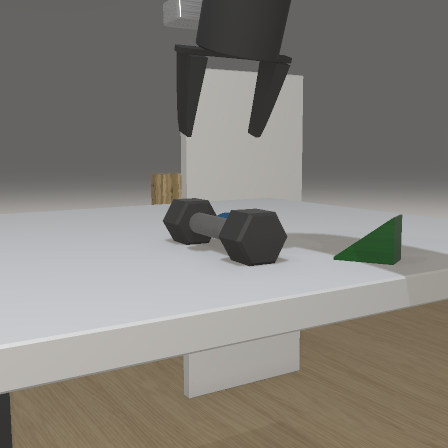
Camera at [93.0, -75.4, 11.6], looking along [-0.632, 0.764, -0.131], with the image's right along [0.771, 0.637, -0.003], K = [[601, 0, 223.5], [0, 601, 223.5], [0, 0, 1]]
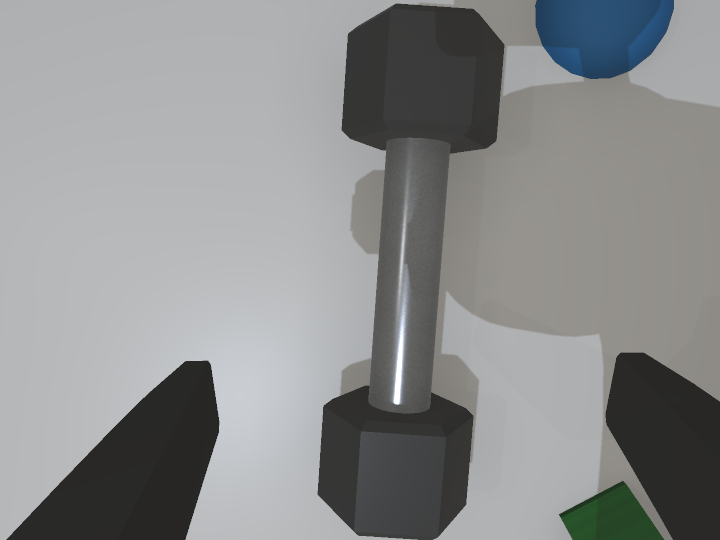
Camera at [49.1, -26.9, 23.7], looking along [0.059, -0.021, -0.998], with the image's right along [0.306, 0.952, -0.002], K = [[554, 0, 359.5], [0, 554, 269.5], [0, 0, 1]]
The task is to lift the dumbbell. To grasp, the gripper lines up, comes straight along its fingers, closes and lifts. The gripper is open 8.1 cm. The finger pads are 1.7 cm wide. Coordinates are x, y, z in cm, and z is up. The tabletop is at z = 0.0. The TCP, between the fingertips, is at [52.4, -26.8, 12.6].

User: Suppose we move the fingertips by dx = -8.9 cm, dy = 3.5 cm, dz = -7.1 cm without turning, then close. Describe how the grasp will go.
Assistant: The fingers miss it, and close on air.

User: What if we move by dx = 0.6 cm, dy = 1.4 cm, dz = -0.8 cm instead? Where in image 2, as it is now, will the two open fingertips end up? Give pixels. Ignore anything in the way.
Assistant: [295, 389] and [663, 382]

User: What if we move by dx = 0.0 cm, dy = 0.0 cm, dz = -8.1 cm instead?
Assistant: [276, 327] and [506, 323]
